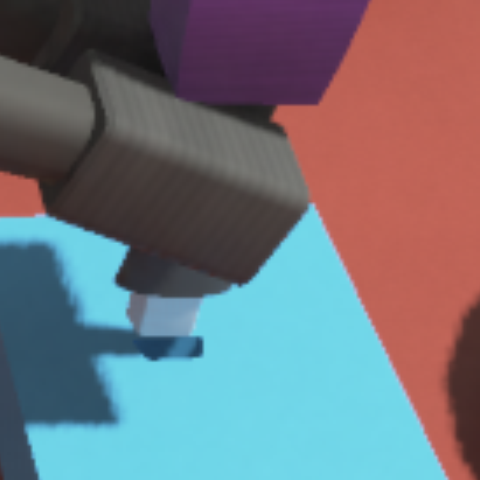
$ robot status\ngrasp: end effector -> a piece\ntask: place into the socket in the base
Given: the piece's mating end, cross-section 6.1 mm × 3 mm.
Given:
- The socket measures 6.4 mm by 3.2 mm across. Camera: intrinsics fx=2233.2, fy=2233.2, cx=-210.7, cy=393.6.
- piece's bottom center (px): (161, 325)
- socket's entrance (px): (171, 348)
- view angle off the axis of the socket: 54 deg
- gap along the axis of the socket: 2.7 mm
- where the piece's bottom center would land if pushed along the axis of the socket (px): (158, 349)
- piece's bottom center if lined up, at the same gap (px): (174, 324)
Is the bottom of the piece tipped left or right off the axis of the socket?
left
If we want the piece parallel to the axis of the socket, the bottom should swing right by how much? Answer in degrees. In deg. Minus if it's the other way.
+6
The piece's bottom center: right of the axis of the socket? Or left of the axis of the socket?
left
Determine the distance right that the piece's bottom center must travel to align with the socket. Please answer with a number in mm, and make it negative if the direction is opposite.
+1.1
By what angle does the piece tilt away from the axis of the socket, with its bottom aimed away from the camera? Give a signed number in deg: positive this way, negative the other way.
+3
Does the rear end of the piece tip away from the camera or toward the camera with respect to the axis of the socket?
toward
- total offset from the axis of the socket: 1.1 mm
